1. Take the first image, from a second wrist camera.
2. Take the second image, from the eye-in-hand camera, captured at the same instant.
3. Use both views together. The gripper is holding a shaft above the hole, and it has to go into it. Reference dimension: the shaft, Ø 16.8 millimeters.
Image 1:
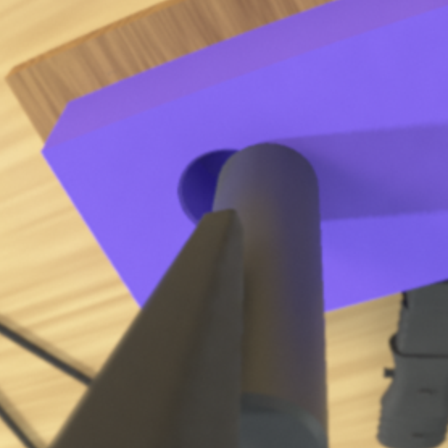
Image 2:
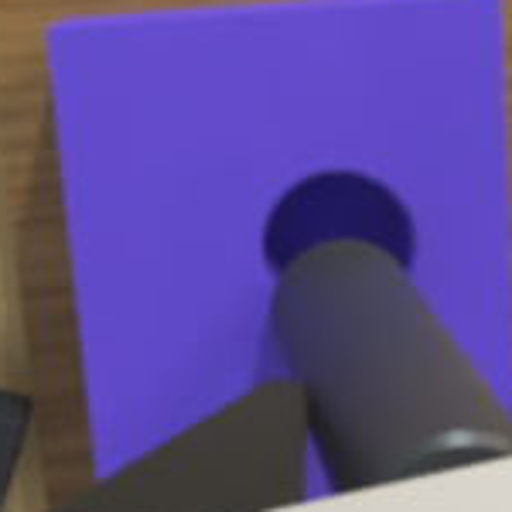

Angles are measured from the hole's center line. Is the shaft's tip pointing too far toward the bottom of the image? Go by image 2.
No
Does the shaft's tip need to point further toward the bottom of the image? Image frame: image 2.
Yes
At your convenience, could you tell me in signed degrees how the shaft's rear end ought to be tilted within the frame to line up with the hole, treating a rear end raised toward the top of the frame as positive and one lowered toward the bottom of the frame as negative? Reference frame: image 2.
+3°
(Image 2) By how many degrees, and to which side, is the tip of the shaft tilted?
5° to the left
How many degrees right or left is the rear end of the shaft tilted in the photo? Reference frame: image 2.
5° right.
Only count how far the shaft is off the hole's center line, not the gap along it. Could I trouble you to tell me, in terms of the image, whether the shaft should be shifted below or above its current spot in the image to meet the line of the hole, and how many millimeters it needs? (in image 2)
Above, 6.8 mm
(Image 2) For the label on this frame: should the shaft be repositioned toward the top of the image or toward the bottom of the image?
Top
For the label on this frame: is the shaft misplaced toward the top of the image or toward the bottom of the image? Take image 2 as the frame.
Bottom
